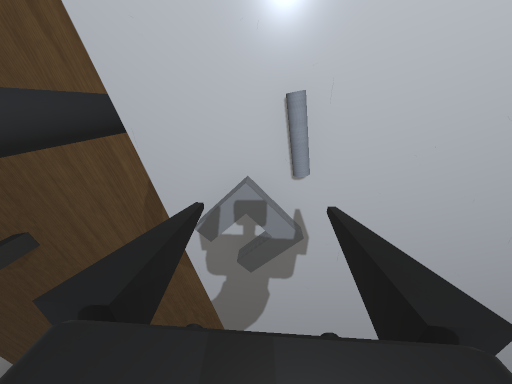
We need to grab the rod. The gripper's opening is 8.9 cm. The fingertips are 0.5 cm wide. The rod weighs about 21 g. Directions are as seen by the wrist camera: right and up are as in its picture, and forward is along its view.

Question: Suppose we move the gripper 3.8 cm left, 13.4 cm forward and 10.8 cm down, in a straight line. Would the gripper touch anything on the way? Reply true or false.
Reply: false
